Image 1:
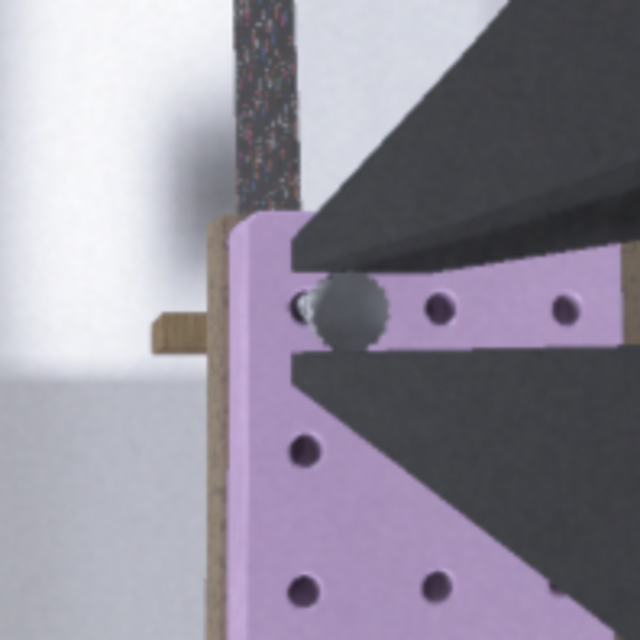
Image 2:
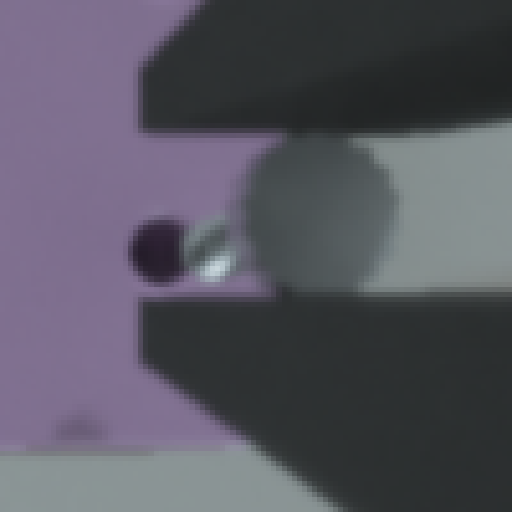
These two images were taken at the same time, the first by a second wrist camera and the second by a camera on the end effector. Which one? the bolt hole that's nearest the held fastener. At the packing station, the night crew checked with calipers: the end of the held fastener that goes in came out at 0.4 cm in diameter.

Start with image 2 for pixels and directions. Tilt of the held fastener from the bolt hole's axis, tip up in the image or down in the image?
Down

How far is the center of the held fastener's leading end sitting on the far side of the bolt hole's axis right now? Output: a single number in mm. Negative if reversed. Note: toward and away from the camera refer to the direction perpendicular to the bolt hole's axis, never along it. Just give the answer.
0.8

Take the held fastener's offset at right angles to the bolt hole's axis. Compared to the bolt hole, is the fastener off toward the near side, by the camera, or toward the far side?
Toward the far side, 0.8 mm.

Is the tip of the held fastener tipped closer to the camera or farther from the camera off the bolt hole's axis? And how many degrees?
0 degrees

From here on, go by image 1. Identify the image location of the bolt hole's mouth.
(306, 307)

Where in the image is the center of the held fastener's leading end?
(313, 304)

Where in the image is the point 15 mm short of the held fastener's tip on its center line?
(341, 310)

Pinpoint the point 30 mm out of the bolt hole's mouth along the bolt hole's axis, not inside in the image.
(364, 297)

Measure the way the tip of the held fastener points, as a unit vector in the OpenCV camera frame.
[-0.08, -0.08, 0.99]

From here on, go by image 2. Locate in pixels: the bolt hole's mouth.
(163, 252)

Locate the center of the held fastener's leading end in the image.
(211, 250)

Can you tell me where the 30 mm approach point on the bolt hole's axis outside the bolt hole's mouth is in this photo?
(335, 240)

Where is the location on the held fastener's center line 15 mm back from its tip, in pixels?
(295, 223)

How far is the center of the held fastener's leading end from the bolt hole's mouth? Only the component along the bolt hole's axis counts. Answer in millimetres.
7.3 mm

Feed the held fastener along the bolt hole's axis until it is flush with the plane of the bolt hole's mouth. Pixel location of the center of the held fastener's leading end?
(175, 253)

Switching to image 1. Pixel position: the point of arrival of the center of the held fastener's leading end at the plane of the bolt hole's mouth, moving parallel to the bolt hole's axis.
(301, 306)
